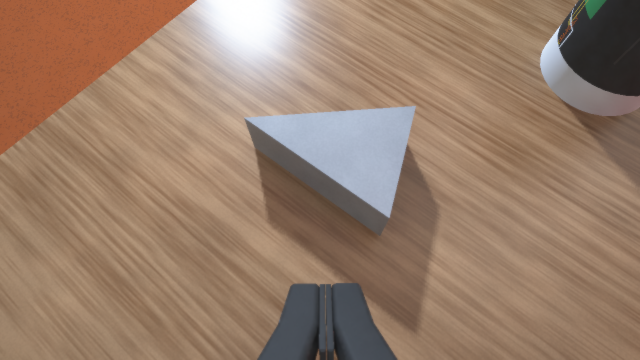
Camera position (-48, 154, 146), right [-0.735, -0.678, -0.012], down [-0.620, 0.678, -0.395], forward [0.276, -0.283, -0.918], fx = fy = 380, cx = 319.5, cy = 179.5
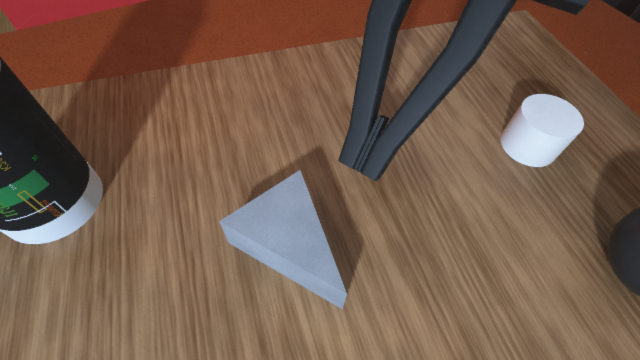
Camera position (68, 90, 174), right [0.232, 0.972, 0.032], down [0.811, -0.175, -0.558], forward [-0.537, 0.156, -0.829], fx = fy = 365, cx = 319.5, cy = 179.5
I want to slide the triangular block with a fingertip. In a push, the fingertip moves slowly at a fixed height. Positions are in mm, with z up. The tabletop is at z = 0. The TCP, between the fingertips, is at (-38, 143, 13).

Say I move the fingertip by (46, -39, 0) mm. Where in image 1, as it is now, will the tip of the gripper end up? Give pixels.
(306, 141)

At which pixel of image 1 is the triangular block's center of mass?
(346, 158)

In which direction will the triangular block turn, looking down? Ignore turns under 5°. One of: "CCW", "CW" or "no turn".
CW
